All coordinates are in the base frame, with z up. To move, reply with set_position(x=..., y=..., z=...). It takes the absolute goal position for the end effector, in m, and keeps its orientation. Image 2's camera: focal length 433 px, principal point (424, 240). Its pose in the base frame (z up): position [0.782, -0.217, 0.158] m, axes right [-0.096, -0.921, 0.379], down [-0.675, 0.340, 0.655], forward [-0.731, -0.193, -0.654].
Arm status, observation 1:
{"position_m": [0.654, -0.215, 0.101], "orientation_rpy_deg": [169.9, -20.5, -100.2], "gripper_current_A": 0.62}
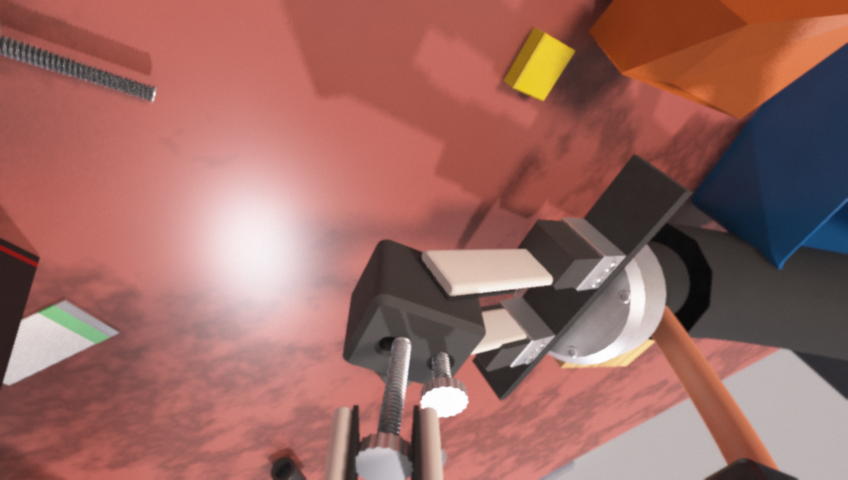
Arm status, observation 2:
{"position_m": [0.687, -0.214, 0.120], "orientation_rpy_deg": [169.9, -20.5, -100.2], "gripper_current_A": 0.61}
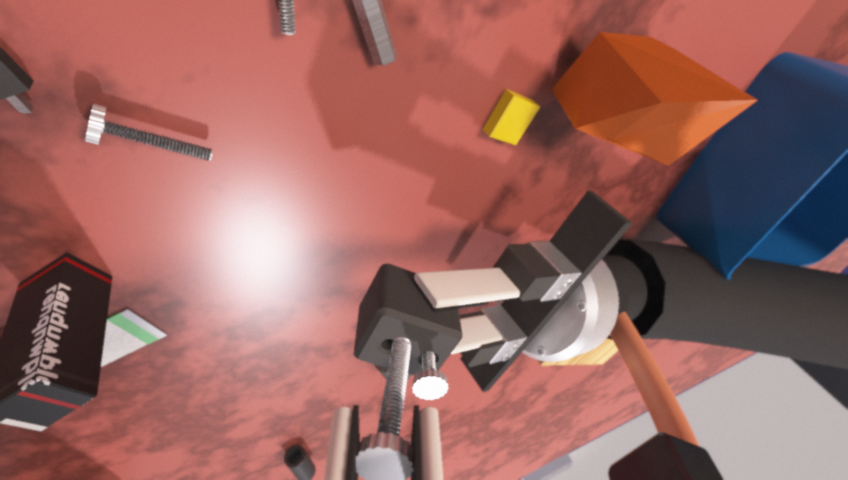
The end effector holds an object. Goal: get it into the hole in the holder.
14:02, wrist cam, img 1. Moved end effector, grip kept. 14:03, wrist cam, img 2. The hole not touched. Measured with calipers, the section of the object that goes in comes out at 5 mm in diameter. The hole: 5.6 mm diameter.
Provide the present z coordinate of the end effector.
0.120 m
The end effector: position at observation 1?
[0.654, -0.215, 0.101]
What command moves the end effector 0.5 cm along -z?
set_position(x=0.687, y=-0.214, z=0.115)
